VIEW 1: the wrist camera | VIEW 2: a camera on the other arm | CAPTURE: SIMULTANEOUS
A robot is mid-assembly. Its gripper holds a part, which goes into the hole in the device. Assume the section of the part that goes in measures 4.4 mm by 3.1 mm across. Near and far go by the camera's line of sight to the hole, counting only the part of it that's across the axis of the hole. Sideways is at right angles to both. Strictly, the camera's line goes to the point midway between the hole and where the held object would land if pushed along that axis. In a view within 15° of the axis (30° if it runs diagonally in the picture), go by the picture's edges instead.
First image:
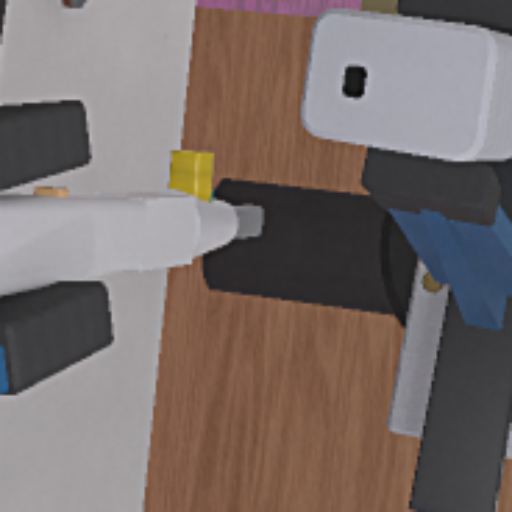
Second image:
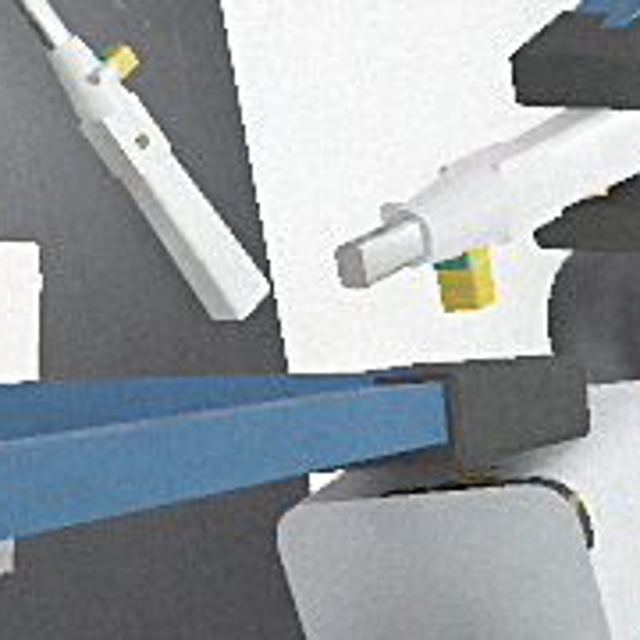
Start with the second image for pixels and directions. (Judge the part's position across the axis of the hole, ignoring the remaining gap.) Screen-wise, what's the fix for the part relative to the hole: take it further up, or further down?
Take it further down on the screen.
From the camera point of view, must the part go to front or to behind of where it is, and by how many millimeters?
To front, 2.0 mm
